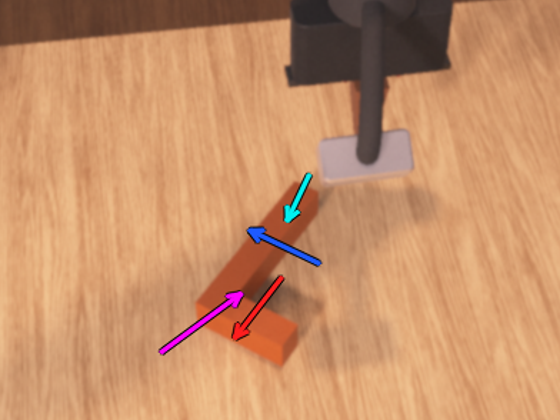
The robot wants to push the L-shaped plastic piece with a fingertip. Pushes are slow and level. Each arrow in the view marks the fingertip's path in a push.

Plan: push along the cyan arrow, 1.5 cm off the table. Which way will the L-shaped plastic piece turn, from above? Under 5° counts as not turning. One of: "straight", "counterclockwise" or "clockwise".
straight
